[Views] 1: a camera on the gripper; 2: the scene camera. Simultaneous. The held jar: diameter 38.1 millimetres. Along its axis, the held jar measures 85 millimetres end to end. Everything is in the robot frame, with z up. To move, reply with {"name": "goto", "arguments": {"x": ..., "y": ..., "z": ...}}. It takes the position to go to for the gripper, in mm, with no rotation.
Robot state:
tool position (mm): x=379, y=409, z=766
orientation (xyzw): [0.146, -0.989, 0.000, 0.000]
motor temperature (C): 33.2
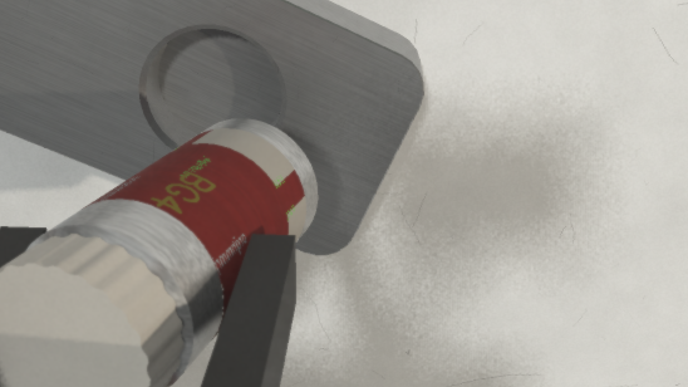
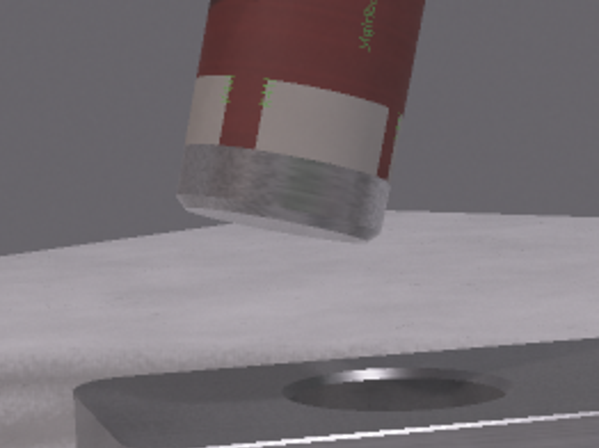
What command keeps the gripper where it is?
{"name": "goto", "arguments": {"x": 379, "y": 409, "z": 766}}
